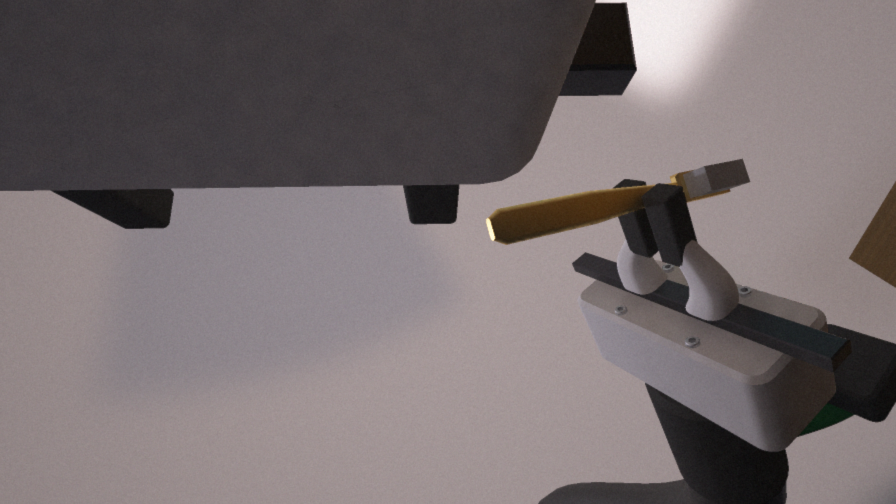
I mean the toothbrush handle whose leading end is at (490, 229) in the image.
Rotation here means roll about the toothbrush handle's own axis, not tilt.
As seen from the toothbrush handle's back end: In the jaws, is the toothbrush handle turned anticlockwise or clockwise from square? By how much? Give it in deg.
25° clockwise
